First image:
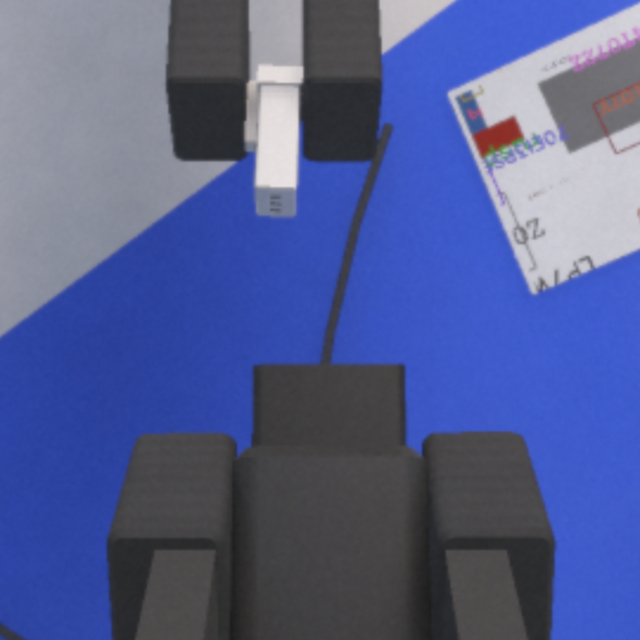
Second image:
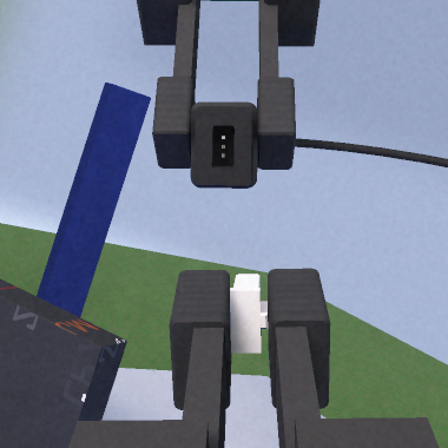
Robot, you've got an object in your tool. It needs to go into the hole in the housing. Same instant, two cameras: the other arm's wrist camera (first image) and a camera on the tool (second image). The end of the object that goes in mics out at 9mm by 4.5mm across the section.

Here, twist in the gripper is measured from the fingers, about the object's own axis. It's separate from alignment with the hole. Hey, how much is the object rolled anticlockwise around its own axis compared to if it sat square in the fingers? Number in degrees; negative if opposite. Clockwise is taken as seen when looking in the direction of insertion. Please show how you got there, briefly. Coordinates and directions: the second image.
Across its tip, its midline runs from x=236, y=297 to x=260, y=297
Square in the fingers, that would run from x=236, y=297 to x=260, y=297
So it's rolled about 0°
Answer: 0

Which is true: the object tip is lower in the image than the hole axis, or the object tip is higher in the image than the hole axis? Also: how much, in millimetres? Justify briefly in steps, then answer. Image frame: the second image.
Tip at x=248, y=297, hole at x=223, y=147
Gap along the axis ≈ 26.1 mm
Pushed straight in, it lands at x=247, y=266
Its miss has a component of 119.2 px toward the bottom of the picture
Scale that way ≈ 4.49 px/mm
Offset = 119.2 / 4.49 = 26.5 mm
Answer: lower, 26.5 mm
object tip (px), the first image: x=275, y=203
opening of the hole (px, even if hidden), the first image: x=328, y=385
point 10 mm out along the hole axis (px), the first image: x=327, y=275
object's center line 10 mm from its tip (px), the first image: x=279, y=120
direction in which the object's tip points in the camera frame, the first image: [-0.04, 0.94, -0.34]
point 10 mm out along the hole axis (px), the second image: x=221, y=149
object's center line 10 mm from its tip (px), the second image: x=246, y=314
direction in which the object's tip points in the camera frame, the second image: [0.06, -0.09, 0.99]
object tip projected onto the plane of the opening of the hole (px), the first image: x=274, y=439

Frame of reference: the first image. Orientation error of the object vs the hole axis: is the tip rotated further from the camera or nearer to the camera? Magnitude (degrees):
nearer, 1°
